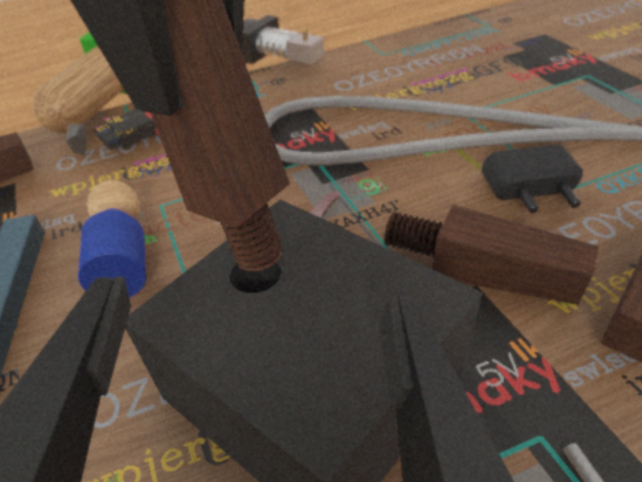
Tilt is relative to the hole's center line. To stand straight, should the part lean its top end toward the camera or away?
toward
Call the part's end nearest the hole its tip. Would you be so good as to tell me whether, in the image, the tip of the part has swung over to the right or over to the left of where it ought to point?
It has swung 8° over to the right.
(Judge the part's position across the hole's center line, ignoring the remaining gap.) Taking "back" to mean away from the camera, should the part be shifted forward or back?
forward
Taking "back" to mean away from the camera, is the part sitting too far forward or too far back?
too far back
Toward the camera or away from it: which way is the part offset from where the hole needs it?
Away
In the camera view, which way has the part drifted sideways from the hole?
To the right
